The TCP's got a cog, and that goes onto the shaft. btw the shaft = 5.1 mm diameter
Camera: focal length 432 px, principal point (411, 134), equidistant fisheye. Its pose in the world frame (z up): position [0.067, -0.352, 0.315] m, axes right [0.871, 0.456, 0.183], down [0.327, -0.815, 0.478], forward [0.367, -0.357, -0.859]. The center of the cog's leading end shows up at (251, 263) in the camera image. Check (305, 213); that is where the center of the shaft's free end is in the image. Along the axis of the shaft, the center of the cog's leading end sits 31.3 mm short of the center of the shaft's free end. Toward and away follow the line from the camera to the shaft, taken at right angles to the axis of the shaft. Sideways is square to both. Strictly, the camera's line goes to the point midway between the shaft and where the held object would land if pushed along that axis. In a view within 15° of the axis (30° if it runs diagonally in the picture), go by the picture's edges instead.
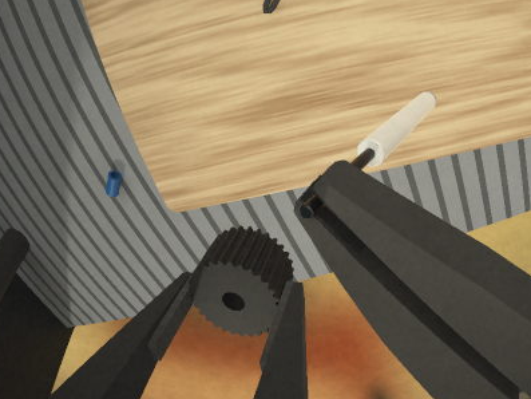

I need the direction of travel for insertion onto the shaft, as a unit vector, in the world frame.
[0.47, 0.02, -0.88]
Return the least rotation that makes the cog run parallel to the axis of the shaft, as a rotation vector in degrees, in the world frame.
[7, -16, 3]
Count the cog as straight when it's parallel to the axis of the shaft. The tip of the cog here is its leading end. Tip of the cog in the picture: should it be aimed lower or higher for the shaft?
lower
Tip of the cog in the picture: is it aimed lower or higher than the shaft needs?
higher
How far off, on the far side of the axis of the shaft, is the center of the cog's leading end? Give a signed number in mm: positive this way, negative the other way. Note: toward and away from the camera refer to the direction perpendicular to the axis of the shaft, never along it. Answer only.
-1
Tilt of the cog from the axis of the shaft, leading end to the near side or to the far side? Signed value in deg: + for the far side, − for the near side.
+12
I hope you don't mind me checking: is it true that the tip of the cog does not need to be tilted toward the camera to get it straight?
No
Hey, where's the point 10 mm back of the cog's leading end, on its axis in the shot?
(239, 287)
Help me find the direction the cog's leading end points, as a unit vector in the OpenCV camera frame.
[-0.04, -0.30, 0.95]
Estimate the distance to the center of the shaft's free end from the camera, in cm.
13.5 cm
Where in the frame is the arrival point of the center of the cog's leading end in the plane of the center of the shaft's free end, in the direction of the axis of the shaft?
(307, 210)
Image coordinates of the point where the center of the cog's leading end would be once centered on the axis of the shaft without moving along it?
(249, 265)
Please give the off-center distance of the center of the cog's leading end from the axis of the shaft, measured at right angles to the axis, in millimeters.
1
